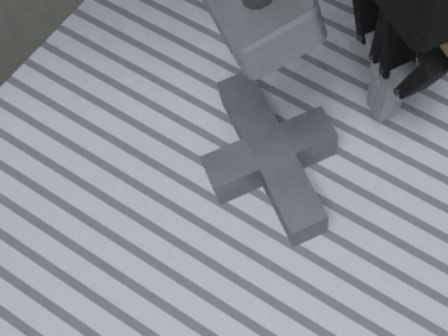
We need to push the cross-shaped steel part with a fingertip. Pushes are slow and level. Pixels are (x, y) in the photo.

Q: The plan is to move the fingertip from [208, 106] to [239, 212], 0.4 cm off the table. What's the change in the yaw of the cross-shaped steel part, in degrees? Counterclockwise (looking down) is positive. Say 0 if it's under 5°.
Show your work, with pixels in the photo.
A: In the photo, it goes mostly down.
The center of mass is at [270, 155]. Projected to the push's height, it's at [271, 161].
The push's line passes left of the center of mass.
Pushing down, left of the center of mass, turns it counterclockwise.
Answer: 41
